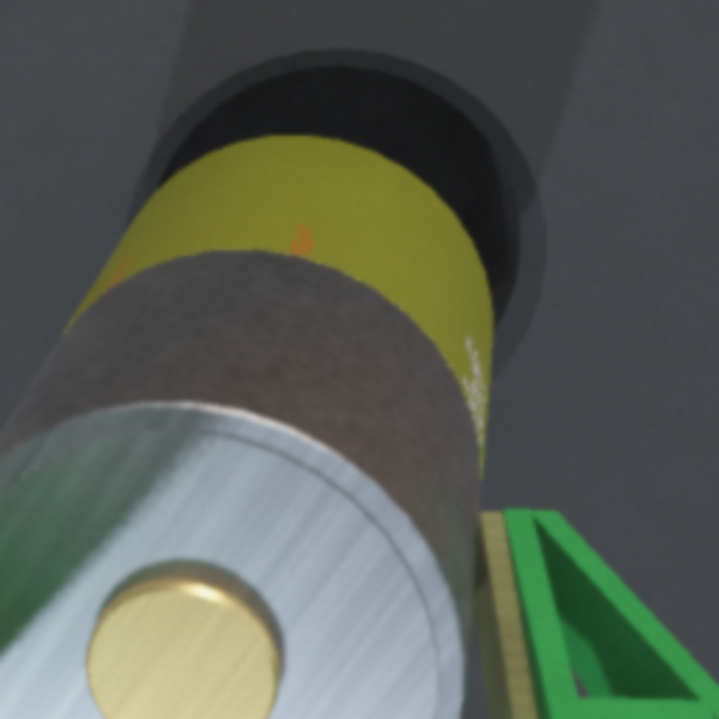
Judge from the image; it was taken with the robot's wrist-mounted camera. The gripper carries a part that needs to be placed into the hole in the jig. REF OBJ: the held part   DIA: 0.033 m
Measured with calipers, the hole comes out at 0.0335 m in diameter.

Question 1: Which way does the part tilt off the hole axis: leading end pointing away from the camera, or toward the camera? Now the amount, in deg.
away, 2°

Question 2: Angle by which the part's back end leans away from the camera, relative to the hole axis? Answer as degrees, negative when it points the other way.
-2

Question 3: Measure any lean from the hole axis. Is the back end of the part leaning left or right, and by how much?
Left, 8°

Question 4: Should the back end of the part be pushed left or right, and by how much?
Right, 8°

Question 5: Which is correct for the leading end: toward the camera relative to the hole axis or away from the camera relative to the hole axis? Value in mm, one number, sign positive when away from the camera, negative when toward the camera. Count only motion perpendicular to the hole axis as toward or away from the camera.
2.8

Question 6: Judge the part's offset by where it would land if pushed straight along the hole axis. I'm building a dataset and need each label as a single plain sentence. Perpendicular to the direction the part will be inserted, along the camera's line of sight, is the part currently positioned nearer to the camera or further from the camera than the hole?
It is positioned further from the camera.
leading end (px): [298, 320]
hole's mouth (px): [334, 254]
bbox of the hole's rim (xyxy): [148, 72, 523, 427]
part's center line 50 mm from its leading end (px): [211, 581]
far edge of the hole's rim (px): [359, 426]
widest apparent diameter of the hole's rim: 377 px
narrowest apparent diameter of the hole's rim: 354 px
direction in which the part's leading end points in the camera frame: [0.19, -0.27, 0.95]
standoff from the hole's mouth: 7.8 mm
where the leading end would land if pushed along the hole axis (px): [294, 290]
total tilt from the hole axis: 9°
